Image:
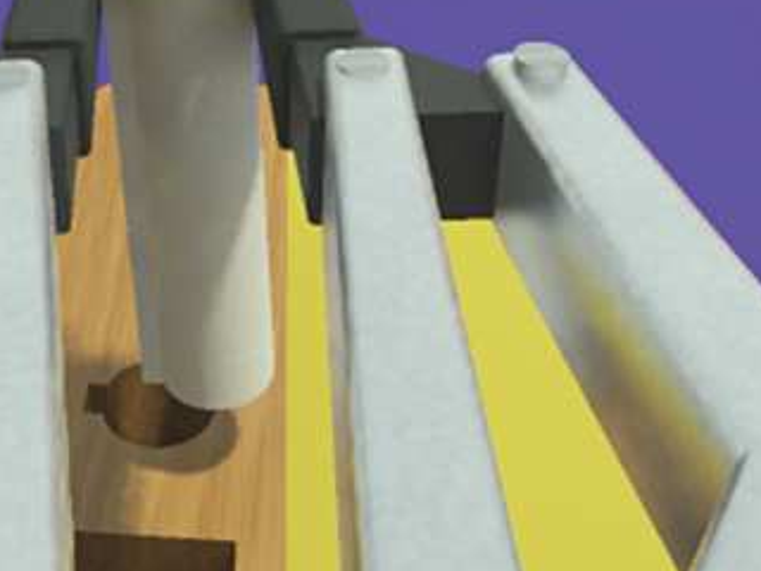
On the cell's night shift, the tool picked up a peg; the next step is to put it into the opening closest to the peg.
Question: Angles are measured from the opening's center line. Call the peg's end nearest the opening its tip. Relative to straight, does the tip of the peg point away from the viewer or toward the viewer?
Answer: toward
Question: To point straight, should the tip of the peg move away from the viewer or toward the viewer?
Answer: away
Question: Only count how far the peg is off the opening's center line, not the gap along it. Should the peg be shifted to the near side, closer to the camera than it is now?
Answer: No
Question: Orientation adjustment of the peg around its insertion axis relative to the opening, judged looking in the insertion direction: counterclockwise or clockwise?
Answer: clockwise
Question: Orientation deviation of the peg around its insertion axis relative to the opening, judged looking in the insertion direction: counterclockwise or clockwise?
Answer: counterclockwise
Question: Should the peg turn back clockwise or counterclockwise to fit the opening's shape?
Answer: clockwise
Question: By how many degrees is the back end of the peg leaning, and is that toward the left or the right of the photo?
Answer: 3°, toward the left.
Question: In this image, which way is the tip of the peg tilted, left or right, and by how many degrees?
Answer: Right, 3 degrees
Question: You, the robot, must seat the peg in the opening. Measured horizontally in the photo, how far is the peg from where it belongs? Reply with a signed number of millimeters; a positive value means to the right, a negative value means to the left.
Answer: +8.6 mm
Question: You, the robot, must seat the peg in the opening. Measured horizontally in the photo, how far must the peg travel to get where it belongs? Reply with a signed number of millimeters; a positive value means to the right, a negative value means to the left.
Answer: -8.6 mm
